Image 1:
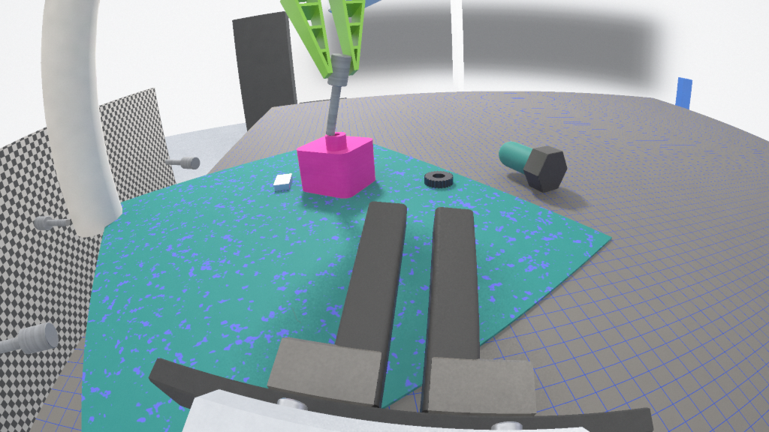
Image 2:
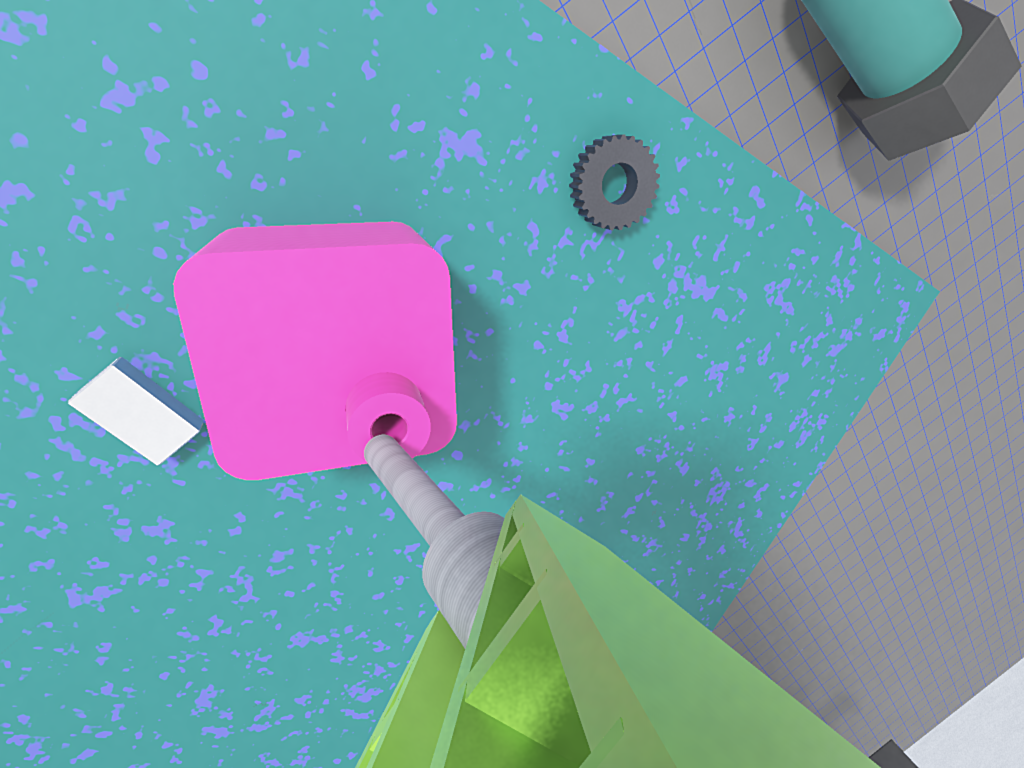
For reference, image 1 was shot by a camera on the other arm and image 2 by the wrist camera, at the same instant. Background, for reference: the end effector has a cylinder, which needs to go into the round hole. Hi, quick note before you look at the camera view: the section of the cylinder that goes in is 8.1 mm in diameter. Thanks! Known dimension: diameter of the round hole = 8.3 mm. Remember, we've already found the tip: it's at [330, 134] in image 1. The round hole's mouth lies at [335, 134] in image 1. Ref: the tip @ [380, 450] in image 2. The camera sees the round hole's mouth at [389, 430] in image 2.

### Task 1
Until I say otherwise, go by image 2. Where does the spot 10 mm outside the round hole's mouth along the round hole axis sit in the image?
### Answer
[394, 451]

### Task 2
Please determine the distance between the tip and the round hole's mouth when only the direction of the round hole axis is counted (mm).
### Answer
1

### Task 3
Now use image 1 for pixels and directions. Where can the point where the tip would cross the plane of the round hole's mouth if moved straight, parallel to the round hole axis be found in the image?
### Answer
[330, 135]

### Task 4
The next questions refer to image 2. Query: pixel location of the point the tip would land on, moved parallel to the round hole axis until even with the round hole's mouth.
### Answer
[380, 448]

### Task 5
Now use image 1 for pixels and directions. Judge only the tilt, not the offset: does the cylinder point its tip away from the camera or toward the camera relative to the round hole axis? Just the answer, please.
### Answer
away

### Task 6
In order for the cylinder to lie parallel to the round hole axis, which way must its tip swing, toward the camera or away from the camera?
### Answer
toward

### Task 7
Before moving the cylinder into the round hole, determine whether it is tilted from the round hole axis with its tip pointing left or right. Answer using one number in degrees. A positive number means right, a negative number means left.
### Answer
-13

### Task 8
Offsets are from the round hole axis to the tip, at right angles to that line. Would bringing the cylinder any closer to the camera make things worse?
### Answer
Yes

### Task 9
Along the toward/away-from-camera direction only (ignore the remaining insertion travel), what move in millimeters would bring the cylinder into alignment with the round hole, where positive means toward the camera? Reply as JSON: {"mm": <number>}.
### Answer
{"mm": -2}

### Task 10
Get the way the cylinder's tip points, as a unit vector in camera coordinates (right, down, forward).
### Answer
[-0.18, 0.84, 0.50]

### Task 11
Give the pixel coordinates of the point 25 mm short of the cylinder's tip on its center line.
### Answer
[333, 108]

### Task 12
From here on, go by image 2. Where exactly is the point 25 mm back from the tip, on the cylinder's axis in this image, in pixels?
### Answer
[420, 498]

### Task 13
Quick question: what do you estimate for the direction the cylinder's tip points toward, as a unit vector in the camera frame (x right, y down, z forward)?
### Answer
[-0.51, -0.29, 0.81]

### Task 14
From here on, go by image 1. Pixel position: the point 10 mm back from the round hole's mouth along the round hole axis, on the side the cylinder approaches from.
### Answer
[334, 123]

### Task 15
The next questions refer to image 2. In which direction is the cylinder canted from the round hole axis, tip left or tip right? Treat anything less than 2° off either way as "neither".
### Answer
left

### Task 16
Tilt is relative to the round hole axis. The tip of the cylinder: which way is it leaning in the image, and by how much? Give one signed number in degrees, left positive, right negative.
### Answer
14°
